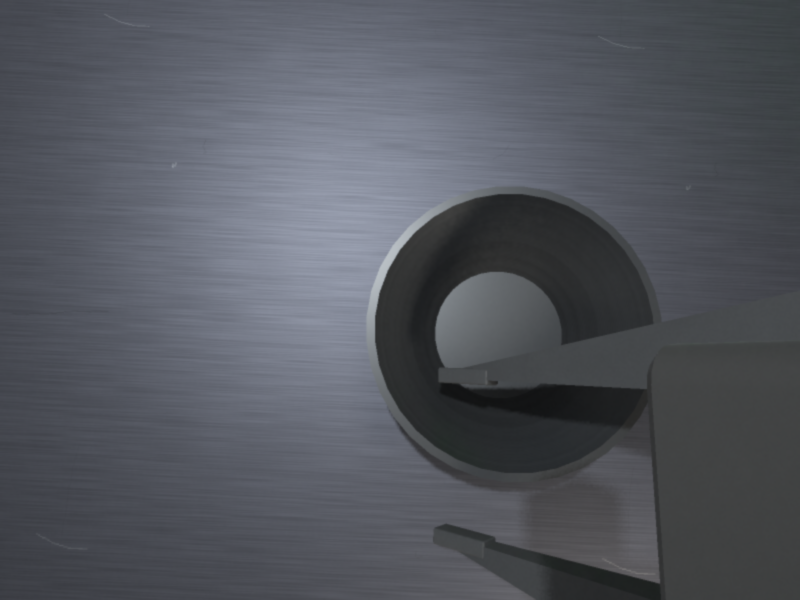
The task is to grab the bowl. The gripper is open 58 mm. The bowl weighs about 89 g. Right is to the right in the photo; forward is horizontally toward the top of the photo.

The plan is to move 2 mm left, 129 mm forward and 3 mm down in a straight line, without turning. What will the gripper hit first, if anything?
The bowl
